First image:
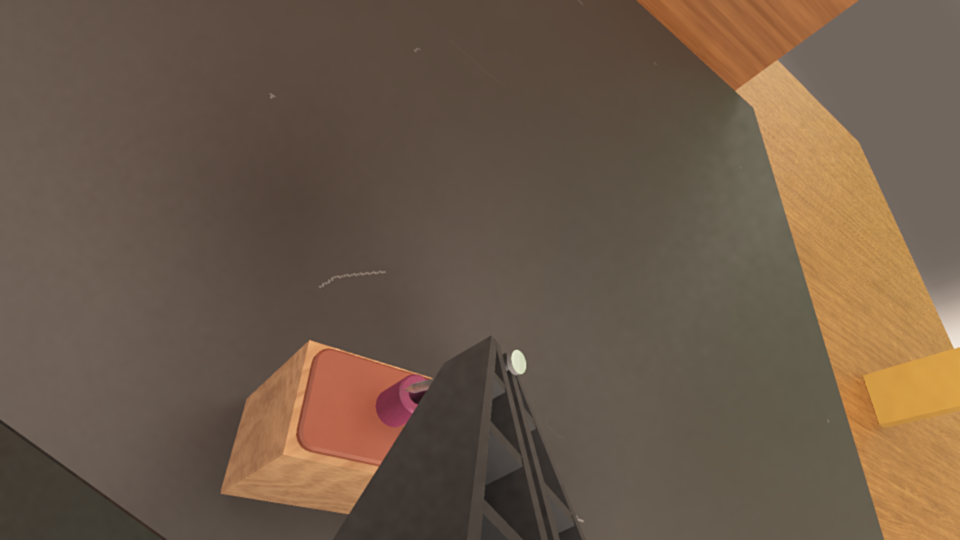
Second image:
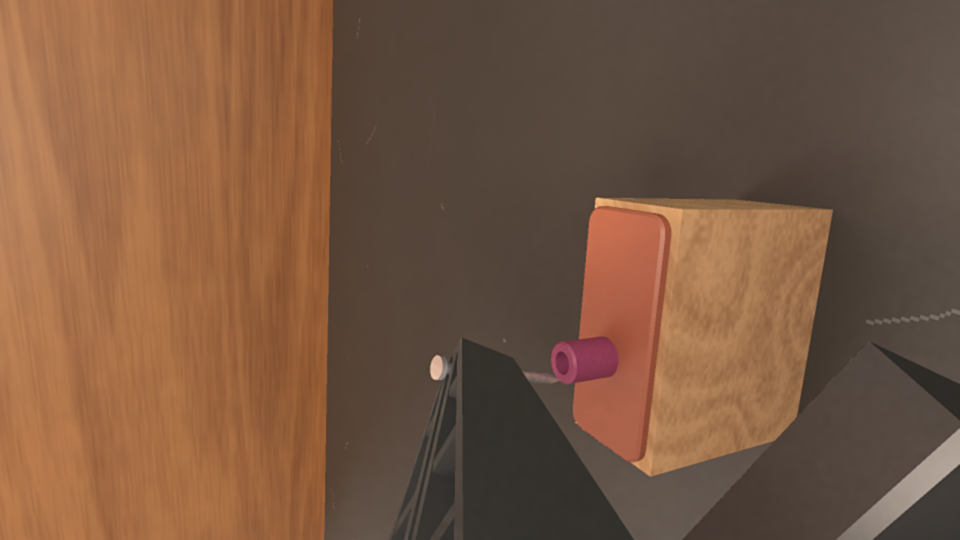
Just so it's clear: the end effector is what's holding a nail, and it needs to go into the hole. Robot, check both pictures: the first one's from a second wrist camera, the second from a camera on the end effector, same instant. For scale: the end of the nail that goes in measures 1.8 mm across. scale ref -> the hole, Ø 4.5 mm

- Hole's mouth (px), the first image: (418, 393)
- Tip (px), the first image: (404, 390)
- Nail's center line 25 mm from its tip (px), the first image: (506, 365)
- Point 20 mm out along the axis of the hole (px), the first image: (477, 360)
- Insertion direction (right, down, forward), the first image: [-0.59, 0.44, 0.68]
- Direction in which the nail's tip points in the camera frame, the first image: [-0.76, 0.30, 0.58]
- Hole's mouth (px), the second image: (562, 363)
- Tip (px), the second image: (561, 380)
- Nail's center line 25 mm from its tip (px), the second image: (449, 368)
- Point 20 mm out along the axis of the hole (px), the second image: (468, 377)
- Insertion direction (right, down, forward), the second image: [0.89, -0.05, 0.46]
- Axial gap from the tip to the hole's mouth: 0.2 mm
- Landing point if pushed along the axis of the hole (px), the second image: (561, 379)
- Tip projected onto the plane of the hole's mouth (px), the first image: (403, 390)
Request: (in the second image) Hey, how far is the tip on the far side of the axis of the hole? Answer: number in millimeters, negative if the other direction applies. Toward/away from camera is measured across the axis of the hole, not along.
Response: 1.1
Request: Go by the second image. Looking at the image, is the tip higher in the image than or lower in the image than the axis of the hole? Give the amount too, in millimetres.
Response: Lower, 3.1 mm
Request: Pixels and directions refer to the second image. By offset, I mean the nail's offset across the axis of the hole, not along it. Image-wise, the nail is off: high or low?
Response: Low
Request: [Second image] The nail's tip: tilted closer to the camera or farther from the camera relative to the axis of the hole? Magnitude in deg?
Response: Farther, 9 deg
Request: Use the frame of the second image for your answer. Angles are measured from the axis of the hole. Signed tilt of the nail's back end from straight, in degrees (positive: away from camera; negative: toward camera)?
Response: -9°
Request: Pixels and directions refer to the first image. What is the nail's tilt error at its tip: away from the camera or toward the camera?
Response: The tip is off by 9° toward the camera.
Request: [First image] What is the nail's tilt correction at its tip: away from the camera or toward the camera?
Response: The tip needs 9° away from the camera.
